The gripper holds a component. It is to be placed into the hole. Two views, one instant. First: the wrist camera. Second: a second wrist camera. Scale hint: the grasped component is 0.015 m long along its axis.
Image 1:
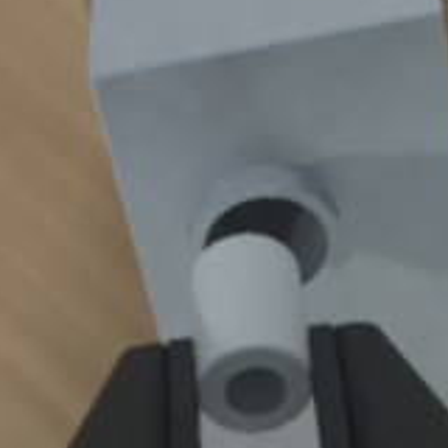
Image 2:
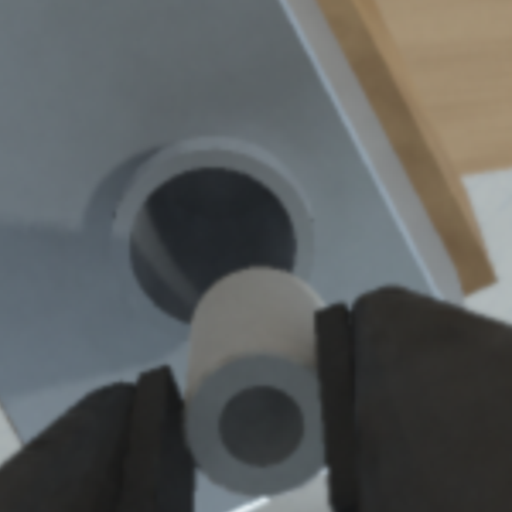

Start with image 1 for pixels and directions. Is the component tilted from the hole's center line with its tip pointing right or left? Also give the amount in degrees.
0.0°

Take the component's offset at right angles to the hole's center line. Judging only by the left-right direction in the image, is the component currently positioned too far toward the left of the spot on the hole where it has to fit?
Yes

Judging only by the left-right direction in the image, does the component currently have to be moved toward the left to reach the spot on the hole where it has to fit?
No

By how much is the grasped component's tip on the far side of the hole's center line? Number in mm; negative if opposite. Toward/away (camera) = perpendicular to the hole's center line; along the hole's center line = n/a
-4

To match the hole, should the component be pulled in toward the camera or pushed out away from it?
Pushed out

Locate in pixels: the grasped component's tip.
[245, 277]

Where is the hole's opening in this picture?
[266, 248]

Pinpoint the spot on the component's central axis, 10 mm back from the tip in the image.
[252, 351]

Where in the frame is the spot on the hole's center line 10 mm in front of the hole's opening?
[273, 314]

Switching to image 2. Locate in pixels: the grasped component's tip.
[261, 335]

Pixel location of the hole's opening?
[212, 247]

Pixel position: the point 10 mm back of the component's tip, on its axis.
[261, 393]

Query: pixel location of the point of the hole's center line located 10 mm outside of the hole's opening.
[209, 295]

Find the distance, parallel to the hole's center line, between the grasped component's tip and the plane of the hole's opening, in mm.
9 mm

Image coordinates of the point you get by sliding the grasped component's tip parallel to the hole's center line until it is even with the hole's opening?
[260, 288]

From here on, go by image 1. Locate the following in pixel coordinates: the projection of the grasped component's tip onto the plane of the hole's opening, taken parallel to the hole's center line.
[240, 216]
